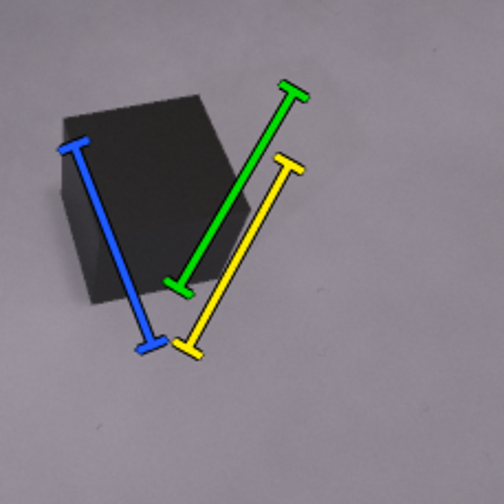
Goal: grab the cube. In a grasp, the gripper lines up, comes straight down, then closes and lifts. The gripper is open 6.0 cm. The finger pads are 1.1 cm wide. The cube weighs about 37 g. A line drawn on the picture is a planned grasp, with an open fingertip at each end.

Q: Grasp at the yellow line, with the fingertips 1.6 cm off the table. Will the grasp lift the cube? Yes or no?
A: No
